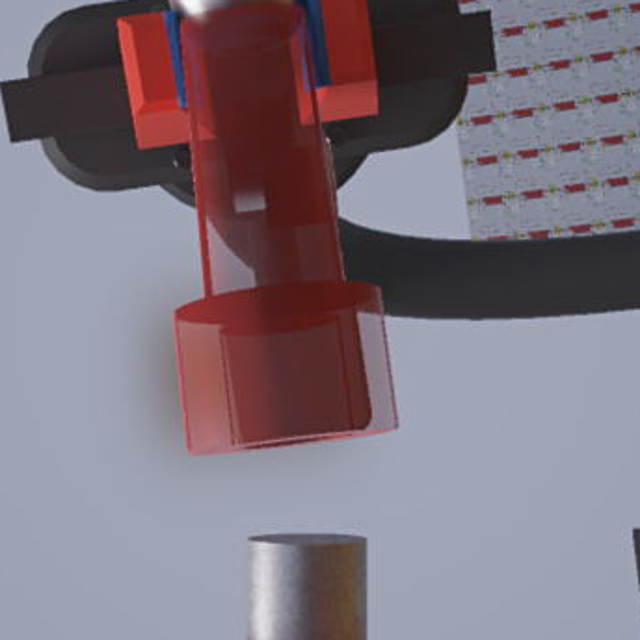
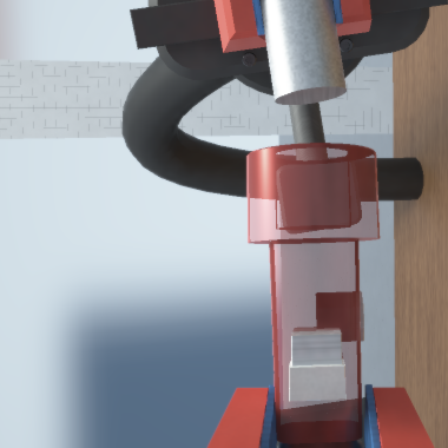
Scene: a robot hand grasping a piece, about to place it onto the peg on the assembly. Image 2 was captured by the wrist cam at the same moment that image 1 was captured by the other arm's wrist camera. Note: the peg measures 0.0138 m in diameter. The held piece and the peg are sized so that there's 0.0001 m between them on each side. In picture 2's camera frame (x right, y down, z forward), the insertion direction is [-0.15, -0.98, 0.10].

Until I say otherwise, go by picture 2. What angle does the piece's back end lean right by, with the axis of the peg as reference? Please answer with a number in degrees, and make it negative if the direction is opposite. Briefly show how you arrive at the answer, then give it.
Leading end at (311, 154)
50 mm back along its center line: (319, 430)
If it were straight, that would be at (352, 423)
The difference has a component of 33.6 px left
At about 5.55 px/mm, that's 33.6 / 5.55 = 6.1 mm
Its back end leans asin(6.1 / 50) = 7° that way, so its leading end points right
=> -7
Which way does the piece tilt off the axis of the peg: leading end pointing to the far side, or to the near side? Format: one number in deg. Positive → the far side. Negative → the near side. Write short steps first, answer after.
If it were straight, the piece would be seen about 83° from end-on
It's seen about 80° from end-on
Its back end leans 83 - 80 = 3° to the near side, so its leading end points to the far side
=> 3
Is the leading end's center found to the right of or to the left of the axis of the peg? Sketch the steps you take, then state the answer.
Leading end at (311, 154), peg at (310, 96)
Gap along the axis ≈ 11.0 mm
Pushed straight on, it lands at (303, 98)
Its miss has a component of 8.0 px left
Scale that way ≈ 5.23 px/mm
Offset = 8.0 / 5.23 = 1.5 mm
=> Left
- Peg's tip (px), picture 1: (306, 538)
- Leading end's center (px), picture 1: (293, 442)
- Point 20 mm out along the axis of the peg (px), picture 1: (306, 365)
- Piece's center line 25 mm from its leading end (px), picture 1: (268, 233)
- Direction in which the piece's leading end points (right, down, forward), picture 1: [0.12, 0.98, -0.16]
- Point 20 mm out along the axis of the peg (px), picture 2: (326, 199)
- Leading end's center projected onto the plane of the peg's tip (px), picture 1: (293, 539)
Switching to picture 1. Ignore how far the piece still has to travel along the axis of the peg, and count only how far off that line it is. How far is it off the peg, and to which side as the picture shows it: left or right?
1.5 mm to the left
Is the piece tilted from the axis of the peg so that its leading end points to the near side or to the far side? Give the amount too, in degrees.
3° to the near side
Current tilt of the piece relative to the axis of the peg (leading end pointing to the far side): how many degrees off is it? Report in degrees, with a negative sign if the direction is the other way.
-3
